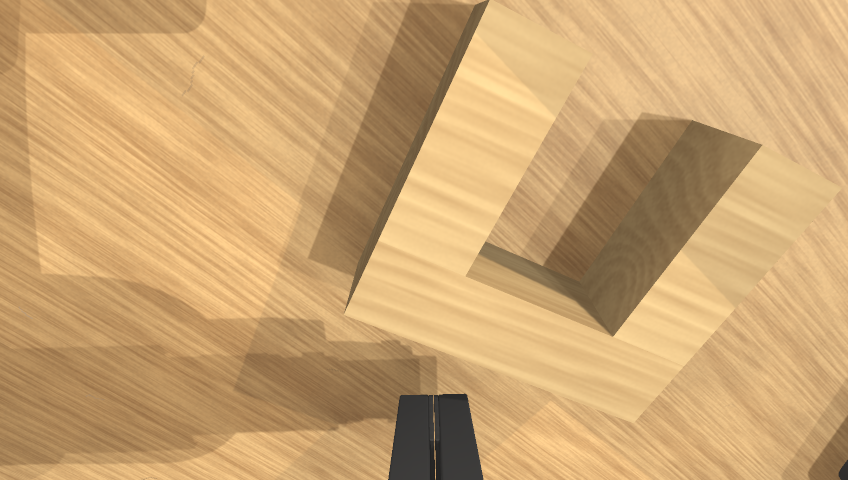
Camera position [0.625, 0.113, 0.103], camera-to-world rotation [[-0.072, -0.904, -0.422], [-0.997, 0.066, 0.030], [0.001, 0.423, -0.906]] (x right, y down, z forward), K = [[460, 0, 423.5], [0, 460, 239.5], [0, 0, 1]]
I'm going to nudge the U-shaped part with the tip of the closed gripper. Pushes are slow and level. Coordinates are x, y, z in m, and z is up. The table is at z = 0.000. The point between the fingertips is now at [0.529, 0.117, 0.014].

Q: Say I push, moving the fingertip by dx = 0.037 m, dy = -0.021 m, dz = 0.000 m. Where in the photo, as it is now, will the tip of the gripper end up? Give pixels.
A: [517, 301]

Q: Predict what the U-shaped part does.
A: It slides along with almost no turn.
